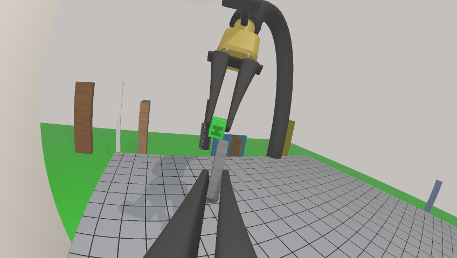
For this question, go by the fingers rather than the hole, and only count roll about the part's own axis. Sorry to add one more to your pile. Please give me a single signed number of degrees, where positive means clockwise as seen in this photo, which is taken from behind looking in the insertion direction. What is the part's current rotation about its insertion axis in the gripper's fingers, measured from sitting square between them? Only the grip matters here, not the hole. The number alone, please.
15
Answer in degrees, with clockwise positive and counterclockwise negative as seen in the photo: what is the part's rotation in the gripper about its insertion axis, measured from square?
+15°
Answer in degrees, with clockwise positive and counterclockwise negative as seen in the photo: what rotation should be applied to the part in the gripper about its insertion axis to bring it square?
-15°
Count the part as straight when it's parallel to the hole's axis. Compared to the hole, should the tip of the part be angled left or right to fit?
Left.
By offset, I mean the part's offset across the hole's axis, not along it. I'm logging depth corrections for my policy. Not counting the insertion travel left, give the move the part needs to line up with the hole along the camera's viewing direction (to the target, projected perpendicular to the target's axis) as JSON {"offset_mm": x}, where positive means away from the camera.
{"offset_mm": -10.2}
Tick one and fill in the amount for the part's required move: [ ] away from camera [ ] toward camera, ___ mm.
Toward camera, 10.2 mm
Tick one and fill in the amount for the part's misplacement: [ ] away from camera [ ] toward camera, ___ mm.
Away from camera, 10.2 mm
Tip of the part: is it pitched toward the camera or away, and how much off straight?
Toward, 30°
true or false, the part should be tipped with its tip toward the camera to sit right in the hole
false
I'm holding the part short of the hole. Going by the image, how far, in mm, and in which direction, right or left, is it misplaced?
8.0 mm, right
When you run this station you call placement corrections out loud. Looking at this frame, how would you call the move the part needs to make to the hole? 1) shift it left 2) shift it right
1
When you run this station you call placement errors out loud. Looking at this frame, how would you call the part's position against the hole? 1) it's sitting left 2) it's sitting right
2
